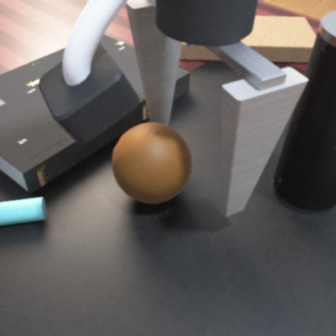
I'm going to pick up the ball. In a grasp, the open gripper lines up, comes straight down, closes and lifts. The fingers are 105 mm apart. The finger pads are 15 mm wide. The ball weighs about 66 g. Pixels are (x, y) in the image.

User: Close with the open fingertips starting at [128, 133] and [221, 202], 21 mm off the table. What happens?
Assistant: It's held firmly, and lifts cleanly.
